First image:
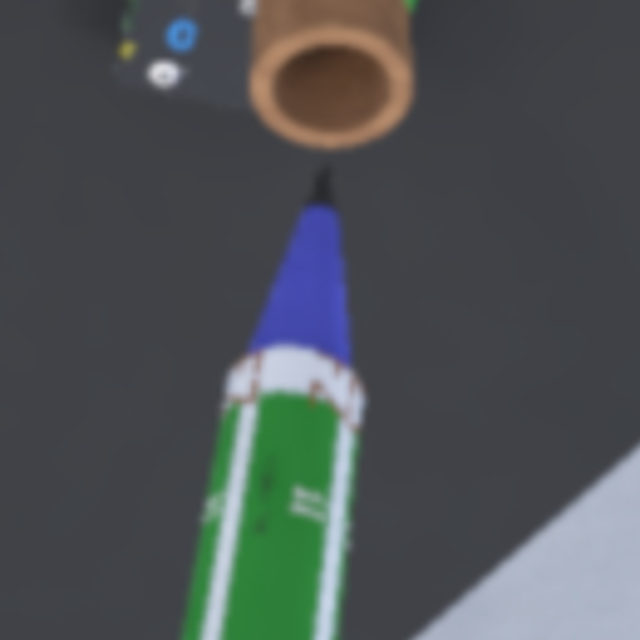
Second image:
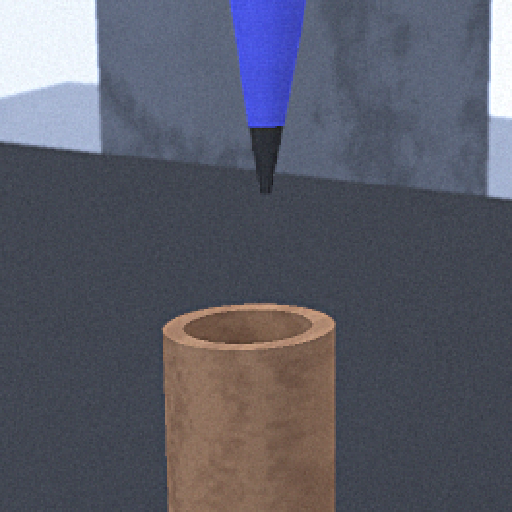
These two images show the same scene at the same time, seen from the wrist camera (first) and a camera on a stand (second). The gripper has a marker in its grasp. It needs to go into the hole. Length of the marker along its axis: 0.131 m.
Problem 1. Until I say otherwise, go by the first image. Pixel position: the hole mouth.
[331, 89]
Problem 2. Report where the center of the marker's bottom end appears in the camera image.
[326, 168]
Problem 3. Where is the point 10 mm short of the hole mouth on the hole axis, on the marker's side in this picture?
[332, 136]
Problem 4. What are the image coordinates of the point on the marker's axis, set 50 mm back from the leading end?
[283, 473]
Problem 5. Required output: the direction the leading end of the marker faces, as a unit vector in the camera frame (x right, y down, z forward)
[0.12, -0.72, 0.68]
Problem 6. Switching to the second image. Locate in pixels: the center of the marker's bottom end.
[265, 193]
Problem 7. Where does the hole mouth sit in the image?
[247, 326]
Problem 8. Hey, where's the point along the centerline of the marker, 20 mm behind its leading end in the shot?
[267, 47]
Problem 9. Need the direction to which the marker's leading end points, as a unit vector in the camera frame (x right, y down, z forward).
[0.05, 0.96, 0.27]
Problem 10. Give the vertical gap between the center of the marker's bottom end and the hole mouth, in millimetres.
19 mm
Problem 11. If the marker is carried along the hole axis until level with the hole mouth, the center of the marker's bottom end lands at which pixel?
[267, 325]
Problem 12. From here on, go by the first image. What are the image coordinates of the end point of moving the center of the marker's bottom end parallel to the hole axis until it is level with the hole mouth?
[326, 76]
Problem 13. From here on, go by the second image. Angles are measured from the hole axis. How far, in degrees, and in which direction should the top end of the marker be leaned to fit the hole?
2° to the left
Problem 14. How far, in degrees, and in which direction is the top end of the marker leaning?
2° to the right
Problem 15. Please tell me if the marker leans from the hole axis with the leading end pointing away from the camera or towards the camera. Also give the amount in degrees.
Towards, 6 deg
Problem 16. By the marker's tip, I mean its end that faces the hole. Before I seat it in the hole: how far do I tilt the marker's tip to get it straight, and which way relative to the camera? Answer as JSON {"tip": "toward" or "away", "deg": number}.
{"tip": "away", "deg": 6}
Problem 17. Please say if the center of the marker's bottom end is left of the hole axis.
No
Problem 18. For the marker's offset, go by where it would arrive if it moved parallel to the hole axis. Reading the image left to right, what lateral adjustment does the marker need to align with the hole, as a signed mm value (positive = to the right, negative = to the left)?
-3 mm
